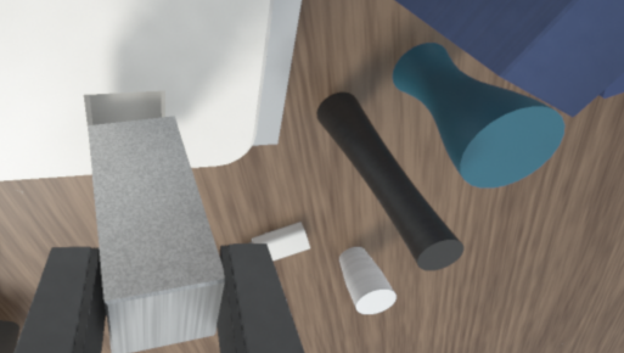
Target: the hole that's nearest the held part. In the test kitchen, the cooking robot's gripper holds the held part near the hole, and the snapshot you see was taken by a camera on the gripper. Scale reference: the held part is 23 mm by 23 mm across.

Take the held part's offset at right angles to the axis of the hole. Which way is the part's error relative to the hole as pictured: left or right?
Right
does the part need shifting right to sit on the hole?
no
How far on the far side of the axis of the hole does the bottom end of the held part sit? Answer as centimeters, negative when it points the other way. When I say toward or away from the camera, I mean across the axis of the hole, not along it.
-0.1
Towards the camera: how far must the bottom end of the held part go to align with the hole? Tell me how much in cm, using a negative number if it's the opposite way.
-0.1
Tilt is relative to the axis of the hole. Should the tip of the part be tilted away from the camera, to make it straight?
Yes
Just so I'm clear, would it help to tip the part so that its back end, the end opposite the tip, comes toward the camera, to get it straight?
Yes
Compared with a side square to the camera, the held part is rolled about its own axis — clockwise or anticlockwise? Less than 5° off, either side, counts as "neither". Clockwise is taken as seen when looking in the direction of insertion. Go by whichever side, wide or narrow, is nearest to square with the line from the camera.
clockwise
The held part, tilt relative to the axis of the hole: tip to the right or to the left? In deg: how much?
6° left
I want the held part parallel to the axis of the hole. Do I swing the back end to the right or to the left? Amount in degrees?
6° left
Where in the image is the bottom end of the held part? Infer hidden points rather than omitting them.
(132, 150)
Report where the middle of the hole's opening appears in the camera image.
(126, 125)
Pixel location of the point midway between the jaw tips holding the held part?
(160, 280)
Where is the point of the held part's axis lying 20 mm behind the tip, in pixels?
(143, 207)
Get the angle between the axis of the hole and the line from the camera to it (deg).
36
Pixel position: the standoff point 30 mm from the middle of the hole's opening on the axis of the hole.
(129, 195)
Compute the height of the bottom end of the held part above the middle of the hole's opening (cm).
1.4
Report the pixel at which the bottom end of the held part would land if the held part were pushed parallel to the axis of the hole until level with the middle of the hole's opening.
(131, 122)
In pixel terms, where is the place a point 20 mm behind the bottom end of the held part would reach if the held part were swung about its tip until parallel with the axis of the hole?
(135, 202)
